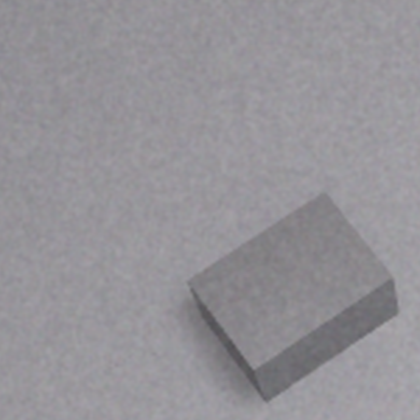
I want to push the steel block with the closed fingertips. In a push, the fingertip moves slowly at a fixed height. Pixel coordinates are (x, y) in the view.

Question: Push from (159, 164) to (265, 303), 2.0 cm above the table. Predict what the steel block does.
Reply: It slides, and turns counterclockwise by about 30° (seen from above).
